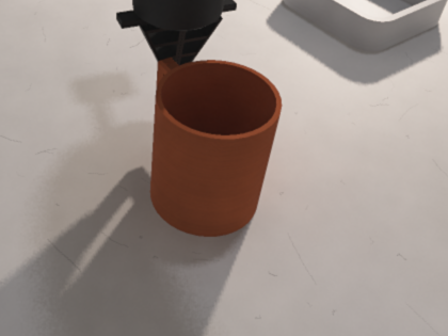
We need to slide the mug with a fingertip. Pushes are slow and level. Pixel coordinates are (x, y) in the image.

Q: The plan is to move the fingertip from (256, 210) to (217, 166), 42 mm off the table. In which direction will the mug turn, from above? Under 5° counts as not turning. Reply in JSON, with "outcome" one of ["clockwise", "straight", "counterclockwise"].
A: {"outcome": "straight"}
